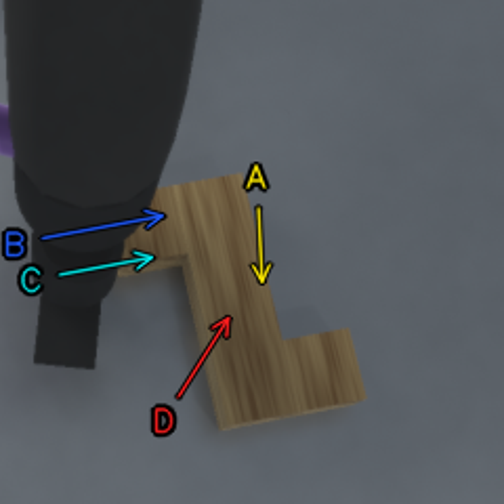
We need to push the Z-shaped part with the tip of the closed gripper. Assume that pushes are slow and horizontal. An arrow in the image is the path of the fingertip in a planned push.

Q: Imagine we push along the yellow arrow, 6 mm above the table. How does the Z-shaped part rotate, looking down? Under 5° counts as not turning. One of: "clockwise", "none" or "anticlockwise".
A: none
